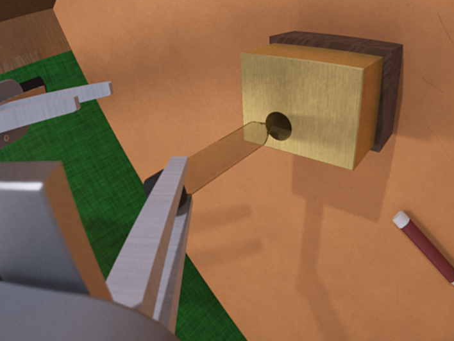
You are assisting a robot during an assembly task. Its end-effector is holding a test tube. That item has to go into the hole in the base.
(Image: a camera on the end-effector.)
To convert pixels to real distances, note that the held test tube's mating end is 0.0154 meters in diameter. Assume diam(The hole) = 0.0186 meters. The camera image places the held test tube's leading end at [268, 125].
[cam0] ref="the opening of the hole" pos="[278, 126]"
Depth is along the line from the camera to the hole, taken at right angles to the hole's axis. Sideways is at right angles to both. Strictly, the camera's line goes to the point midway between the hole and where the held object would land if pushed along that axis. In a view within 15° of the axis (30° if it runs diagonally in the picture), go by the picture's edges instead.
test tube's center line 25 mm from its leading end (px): [244, 141]
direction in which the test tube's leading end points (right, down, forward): [0.56, -0.44, 0.70]
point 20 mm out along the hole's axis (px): [259, 138]
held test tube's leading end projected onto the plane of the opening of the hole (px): [271, 124]
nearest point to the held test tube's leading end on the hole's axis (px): [276, 127]

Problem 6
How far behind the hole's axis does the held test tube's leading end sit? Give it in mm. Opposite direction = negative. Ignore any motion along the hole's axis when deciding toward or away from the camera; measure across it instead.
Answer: +3.7
